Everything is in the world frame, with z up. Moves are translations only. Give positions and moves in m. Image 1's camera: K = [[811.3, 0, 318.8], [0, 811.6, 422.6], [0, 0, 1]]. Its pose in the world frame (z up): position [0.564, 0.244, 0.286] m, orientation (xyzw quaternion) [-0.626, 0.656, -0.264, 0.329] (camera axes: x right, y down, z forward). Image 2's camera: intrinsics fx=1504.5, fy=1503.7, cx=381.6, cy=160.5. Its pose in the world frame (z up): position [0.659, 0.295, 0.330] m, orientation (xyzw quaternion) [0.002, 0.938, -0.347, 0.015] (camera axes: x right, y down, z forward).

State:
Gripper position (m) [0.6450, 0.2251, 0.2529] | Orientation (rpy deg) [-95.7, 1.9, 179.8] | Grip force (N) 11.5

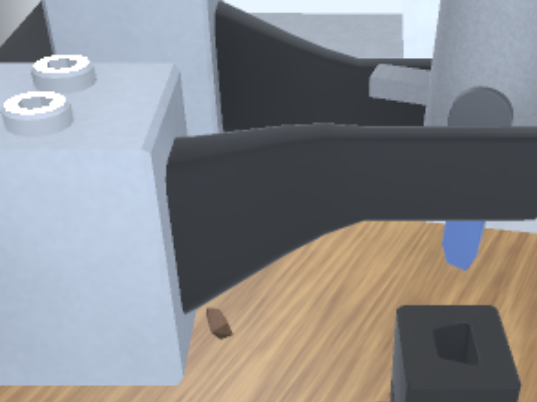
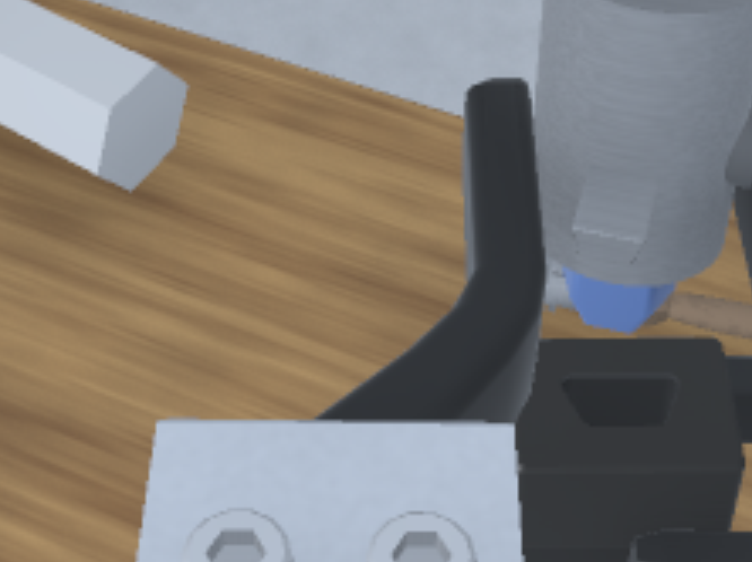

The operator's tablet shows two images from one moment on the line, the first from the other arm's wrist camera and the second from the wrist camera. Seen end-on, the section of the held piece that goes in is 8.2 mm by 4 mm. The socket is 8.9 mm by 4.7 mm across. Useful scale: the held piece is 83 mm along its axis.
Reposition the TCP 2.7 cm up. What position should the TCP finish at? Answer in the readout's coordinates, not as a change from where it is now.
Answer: [0.6450, 0.2251, 0.2799]
